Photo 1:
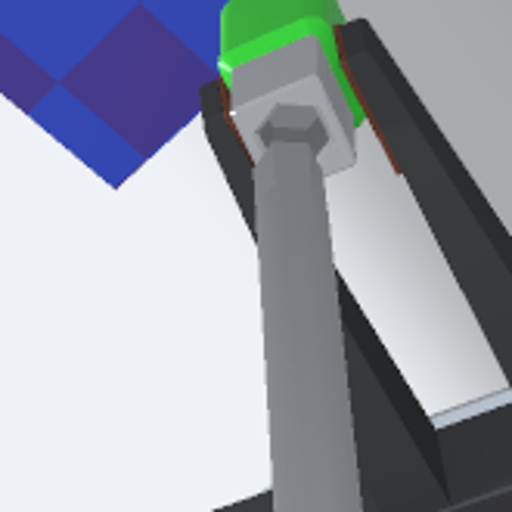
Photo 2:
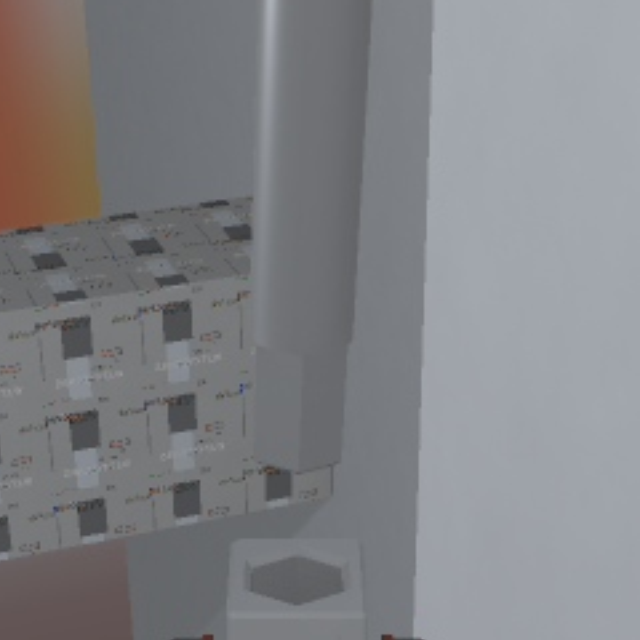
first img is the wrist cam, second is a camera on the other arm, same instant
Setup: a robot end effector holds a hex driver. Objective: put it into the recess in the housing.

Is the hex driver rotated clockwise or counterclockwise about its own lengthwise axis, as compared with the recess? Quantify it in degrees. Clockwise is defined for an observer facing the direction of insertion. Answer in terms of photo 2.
2.0 degrees counterclockwise
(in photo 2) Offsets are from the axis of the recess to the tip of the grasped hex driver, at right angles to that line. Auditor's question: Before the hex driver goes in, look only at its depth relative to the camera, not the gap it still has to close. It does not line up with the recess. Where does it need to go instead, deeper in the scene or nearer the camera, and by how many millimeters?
Nearer the camera, 2 mm
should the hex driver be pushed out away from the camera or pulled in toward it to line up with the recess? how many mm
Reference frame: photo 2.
pulled in toward the camera, 2 mm
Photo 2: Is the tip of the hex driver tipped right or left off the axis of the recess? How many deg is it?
2.2 degrees left
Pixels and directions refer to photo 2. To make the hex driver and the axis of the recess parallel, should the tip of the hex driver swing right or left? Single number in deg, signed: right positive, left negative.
2.2
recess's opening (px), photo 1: [294, 139]
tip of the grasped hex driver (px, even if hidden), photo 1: [287, 168]
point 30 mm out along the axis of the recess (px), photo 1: [296, 281]
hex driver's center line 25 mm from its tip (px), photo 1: [298, 289]
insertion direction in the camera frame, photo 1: [-0.01, -0.71, 0.71]
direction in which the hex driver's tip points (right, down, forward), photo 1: [-0.04, -0.70, 0.72]
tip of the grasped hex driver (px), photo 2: [296, 454]
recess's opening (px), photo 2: [297, 574]
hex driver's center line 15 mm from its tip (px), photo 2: [304, 270]
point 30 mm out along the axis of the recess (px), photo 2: [296, 206]
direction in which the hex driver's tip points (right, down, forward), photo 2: [-0.03, 0.87, 0.50]
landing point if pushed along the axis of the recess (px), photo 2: [296, 562]
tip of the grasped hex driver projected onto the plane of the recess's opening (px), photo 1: [287, 125]
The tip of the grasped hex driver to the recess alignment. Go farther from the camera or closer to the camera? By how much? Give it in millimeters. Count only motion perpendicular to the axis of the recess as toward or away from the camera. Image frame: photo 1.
2 mm farther
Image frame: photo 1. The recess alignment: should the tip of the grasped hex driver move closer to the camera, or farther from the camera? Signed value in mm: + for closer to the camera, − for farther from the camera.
-2
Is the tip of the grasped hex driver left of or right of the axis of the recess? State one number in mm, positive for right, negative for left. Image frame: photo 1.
-1
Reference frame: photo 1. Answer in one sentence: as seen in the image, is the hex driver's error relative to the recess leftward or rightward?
Its error is leftward.
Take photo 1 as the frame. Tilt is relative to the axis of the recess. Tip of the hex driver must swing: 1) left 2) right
2
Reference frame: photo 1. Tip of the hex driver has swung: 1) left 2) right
1
